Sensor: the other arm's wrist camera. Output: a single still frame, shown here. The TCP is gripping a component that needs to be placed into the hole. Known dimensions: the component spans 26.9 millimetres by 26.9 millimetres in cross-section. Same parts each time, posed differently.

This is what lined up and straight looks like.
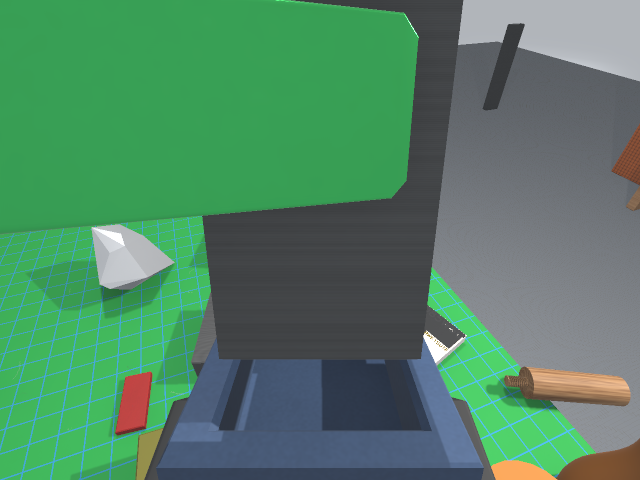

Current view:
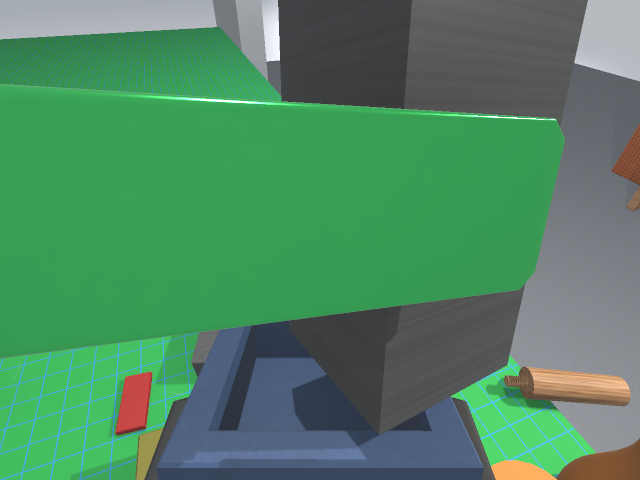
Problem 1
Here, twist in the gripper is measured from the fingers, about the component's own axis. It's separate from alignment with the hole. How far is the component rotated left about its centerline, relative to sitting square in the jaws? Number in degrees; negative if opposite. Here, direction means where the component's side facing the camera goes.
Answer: -30.4

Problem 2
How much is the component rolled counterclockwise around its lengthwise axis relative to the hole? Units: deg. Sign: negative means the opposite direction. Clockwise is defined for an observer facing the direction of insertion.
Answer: +30.0

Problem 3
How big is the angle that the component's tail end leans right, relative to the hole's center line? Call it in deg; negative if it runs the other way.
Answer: 0.0

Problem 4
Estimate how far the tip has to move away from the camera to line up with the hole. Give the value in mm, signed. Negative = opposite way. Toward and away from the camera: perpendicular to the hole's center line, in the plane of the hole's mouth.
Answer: -1.8

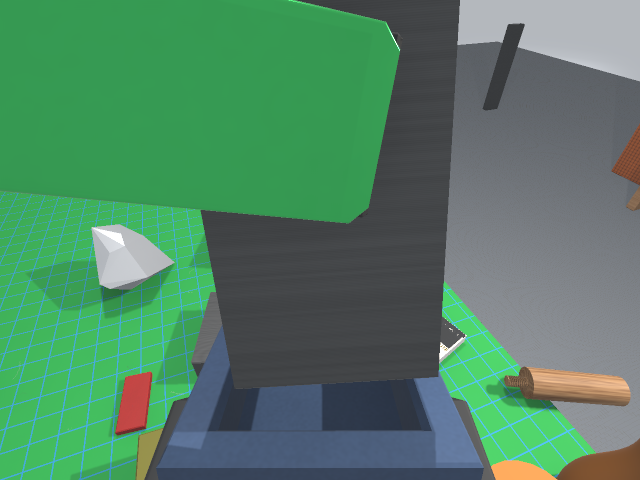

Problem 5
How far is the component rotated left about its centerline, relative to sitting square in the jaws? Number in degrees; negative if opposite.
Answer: -9.5

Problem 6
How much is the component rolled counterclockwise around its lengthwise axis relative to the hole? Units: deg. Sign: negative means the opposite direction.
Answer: +0.3

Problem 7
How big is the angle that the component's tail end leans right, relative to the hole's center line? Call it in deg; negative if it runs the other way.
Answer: -3.9

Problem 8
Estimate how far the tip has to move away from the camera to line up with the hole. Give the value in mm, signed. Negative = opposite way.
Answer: +1.4

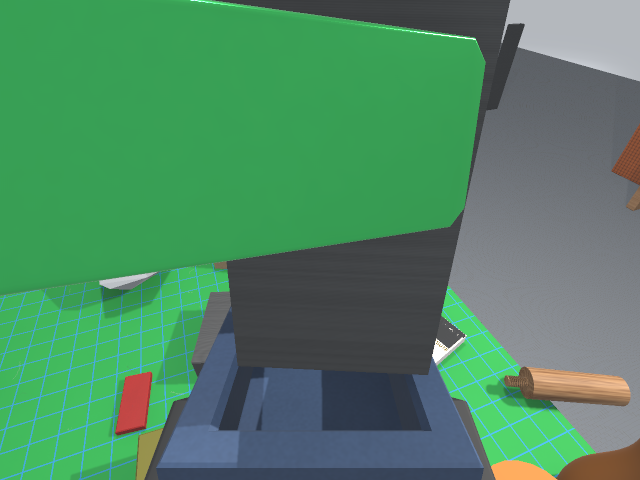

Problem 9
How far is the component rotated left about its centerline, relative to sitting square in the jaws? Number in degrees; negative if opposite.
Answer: +9.0

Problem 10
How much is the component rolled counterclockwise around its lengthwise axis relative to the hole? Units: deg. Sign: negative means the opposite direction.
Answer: -2.1

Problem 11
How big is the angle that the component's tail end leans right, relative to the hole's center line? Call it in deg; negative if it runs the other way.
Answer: +1.5

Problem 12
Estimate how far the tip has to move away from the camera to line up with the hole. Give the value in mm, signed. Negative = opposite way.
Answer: -1.8
